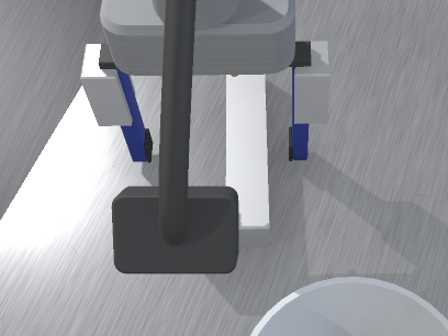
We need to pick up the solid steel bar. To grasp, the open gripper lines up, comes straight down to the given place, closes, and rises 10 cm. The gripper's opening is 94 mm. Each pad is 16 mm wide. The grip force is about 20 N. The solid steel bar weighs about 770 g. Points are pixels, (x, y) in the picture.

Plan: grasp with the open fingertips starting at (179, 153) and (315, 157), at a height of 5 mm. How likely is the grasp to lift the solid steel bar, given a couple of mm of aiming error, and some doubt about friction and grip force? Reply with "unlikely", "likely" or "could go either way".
likely
